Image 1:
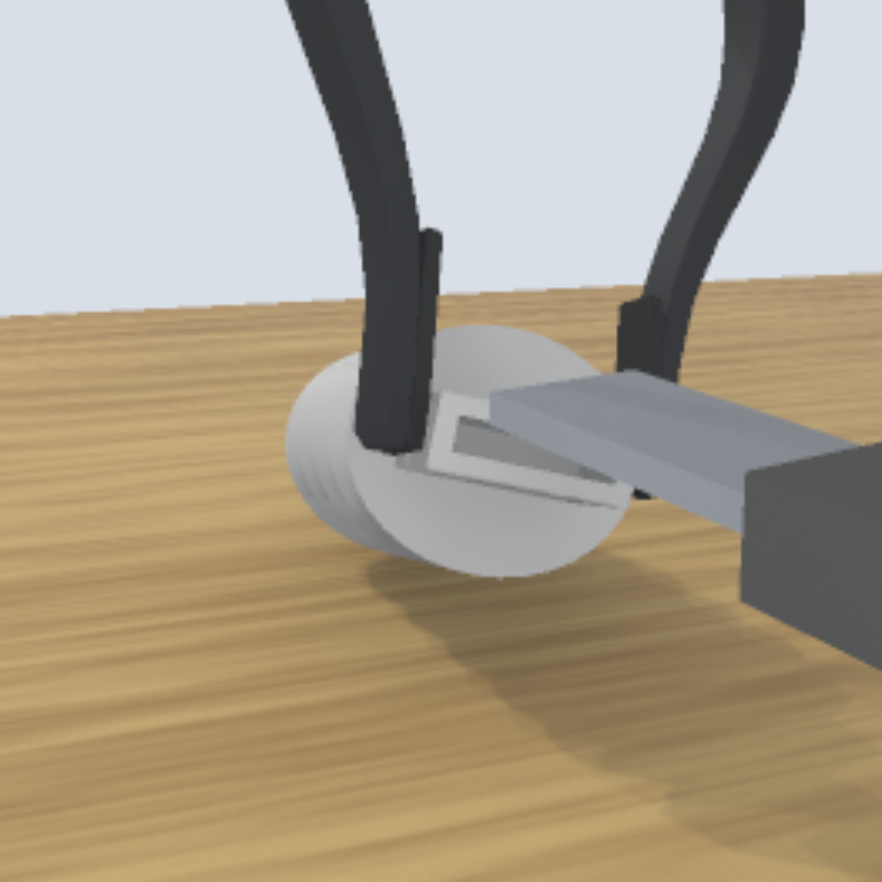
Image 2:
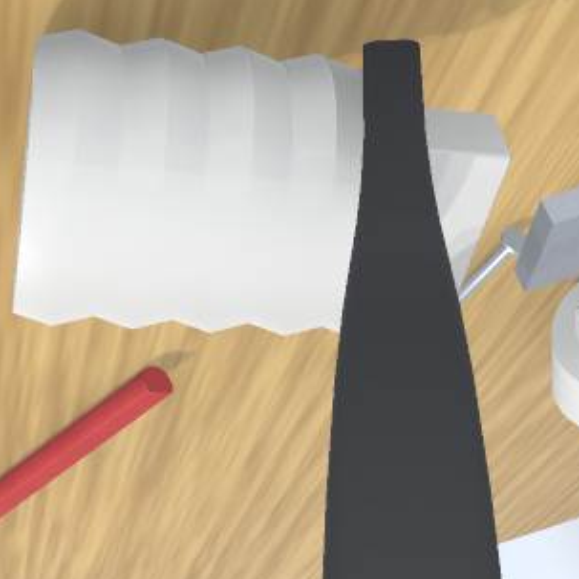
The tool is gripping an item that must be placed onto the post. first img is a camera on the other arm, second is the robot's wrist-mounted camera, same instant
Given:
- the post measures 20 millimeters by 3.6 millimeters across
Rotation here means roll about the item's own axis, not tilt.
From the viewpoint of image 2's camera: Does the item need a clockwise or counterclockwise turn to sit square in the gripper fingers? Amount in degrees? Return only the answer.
2° clockwise
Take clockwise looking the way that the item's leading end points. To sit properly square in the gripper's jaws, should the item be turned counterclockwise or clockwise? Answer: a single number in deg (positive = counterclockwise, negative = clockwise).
-2
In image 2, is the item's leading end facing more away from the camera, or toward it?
away
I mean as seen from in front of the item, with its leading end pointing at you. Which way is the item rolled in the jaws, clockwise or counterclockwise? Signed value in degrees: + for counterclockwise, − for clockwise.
-2
